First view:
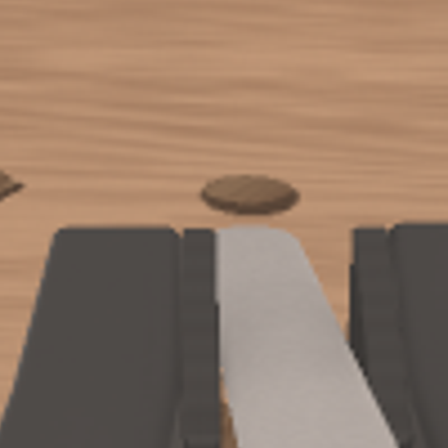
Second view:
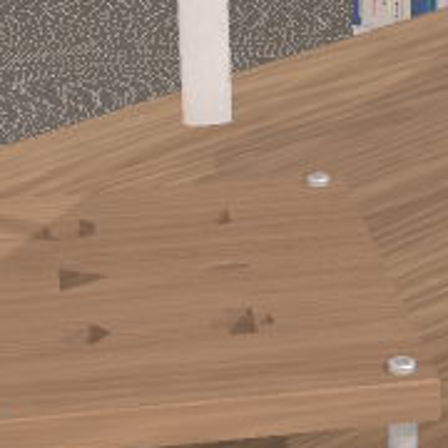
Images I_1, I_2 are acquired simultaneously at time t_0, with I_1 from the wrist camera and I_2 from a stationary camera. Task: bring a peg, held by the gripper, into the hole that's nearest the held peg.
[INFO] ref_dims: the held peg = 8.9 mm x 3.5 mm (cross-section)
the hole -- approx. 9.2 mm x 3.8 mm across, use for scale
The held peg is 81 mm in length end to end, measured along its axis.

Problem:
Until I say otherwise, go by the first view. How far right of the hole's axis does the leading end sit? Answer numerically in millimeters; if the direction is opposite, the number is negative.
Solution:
-1

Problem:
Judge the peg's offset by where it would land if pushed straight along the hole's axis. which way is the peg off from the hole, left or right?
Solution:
left

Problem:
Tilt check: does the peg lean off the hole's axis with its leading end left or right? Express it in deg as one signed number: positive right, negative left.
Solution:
-1

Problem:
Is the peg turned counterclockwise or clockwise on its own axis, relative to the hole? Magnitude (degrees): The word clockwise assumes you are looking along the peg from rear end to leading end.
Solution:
3° counterclockwise

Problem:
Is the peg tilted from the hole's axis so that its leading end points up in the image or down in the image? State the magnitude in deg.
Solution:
0°

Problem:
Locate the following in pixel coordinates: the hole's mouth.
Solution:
(249, 195)

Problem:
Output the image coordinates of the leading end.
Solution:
(246, 246)

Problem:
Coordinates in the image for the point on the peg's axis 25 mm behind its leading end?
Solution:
(268, 307)

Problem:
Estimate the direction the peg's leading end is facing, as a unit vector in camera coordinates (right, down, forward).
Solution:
[-0.03, -0.19, 0.98]

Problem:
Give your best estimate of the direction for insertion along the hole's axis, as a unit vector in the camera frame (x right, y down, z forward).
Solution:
[-0.01, -0.19, 0.98]

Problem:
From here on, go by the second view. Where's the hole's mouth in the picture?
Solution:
(223, 266)

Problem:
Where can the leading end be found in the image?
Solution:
(207, 121)

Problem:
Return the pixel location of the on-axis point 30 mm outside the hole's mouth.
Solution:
(214, 109)

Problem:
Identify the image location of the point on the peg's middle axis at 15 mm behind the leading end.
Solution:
(204, 38)

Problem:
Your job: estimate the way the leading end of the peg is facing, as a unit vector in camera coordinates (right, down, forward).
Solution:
[0.00, 0.86, 0.52]

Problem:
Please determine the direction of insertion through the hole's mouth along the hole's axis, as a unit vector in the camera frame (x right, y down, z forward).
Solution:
[0.02, 0.85, 0.52]

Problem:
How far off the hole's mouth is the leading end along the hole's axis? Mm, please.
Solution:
28 mm

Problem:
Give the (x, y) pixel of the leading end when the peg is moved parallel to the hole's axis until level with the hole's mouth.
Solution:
(216, 266)

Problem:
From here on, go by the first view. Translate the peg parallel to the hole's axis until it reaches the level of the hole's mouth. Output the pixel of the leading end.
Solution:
(234, 194)

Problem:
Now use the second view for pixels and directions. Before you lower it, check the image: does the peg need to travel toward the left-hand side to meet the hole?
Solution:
No

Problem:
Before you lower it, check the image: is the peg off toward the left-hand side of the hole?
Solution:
Yes
